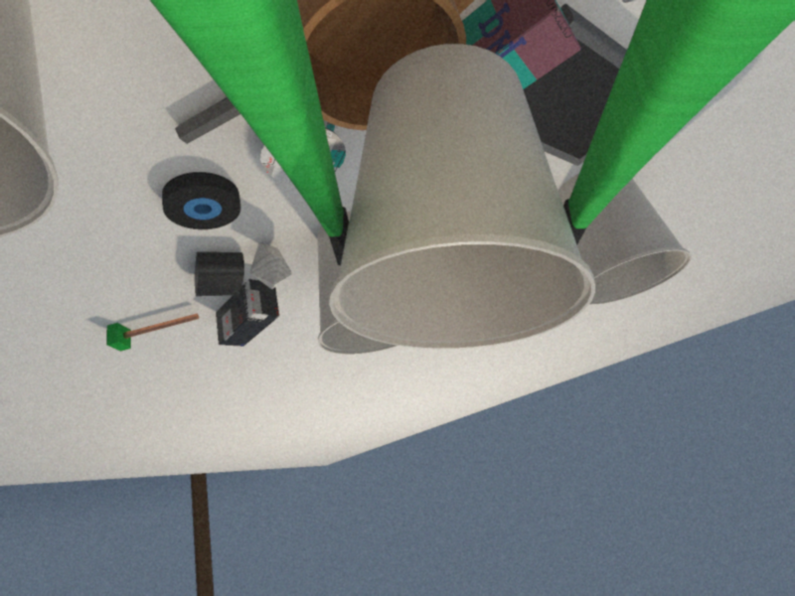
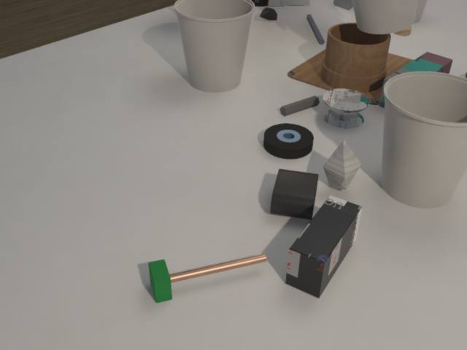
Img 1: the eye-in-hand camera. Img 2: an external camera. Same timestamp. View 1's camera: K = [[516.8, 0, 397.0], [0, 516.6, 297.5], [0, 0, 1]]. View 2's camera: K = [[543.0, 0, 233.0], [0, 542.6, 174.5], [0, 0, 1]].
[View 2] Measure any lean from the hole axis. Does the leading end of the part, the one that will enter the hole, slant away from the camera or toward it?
away
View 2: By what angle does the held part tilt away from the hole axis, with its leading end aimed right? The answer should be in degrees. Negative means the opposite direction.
11
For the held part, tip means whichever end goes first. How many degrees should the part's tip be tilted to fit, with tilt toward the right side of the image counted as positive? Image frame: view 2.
-11°
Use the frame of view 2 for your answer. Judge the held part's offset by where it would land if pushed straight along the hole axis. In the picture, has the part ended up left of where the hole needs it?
No
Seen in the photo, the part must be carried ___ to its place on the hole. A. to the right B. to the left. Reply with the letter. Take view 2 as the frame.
B
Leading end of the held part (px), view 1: (446, 107)
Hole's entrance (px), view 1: (381, 66)
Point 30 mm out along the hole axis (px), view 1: (400, 133)
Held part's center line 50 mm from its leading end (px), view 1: (454, 229)
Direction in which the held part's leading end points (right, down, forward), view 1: [-0.01, -0.91, 0.41]
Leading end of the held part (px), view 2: (385, 21)
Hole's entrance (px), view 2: (359, 33)
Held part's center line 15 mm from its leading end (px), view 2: (384, 6)
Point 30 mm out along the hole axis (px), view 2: (364, 2)
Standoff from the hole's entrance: 14.2 mm
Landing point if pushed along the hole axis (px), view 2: (382, 36)
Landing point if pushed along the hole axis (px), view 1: (436, 78)
